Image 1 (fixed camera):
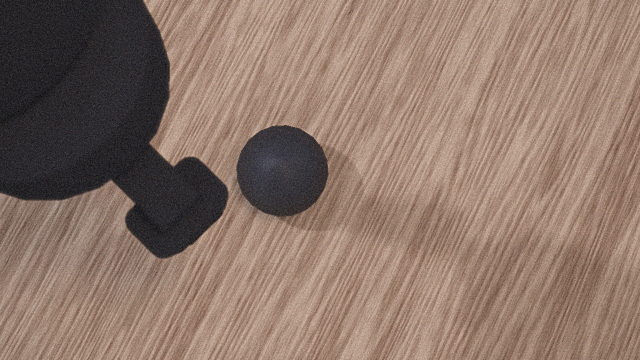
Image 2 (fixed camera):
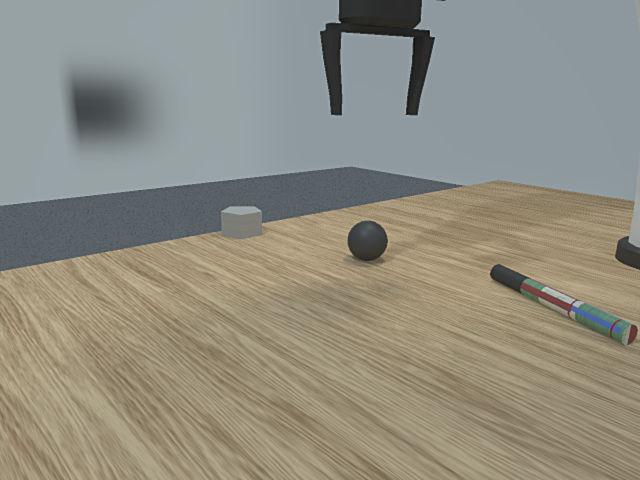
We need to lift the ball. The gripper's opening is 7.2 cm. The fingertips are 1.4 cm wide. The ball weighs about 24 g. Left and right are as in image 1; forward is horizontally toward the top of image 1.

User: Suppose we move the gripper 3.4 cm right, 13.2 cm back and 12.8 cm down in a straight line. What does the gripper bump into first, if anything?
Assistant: Nothing
